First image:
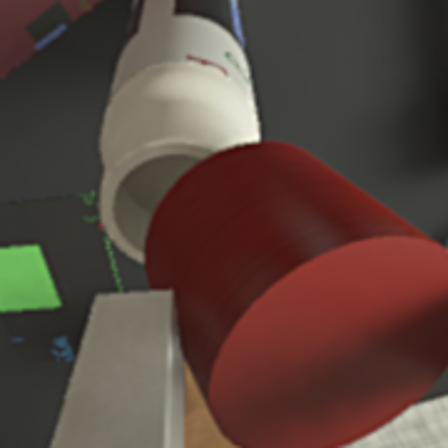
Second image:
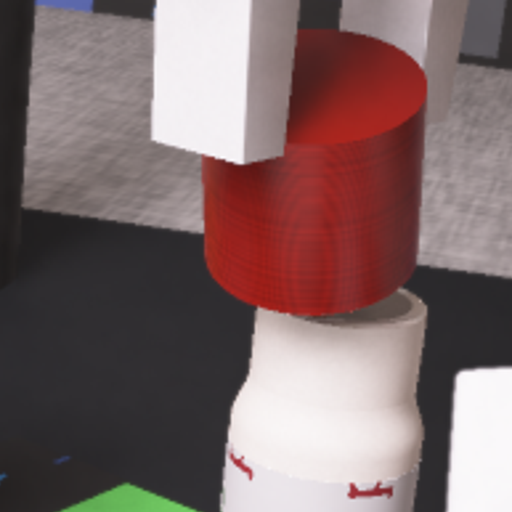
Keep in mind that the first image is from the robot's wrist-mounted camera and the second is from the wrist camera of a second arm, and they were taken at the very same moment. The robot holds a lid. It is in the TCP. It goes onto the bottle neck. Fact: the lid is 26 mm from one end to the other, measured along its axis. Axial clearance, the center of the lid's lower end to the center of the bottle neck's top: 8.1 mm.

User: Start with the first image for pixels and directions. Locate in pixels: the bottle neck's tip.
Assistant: (176, 212)
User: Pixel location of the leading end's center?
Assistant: (242, 241)
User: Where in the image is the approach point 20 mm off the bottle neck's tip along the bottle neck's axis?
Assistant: (173, 306)
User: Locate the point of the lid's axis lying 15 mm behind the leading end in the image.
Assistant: (293, 303)
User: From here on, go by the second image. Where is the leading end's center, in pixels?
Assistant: (311, 252)
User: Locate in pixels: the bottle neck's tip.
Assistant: (343, 297)
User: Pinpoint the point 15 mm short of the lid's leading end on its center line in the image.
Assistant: (312, 156)
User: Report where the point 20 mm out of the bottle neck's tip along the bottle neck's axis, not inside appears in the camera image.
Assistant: (361, 156)
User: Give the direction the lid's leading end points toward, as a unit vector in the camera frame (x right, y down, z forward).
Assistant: [0.03, 0.76, 0.65]
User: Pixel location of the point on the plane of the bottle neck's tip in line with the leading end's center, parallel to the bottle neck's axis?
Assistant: (304, 309)
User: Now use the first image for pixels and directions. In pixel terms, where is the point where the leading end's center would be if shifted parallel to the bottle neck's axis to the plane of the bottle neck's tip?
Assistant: (239, 207)
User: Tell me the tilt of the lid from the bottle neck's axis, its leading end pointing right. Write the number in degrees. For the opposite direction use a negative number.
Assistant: -19
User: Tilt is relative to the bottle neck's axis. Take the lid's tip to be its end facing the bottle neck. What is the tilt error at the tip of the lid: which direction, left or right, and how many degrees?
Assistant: Left, 19°
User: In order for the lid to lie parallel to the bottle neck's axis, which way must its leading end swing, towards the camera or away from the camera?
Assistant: towards
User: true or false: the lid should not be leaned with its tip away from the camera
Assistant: true
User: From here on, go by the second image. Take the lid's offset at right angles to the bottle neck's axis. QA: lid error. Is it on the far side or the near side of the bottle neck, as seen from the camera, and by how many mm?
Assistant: Near side, 7.8 mm
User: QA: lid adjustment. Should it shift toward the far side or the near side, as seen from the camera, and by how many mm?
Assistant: Far side, 7.8 mm
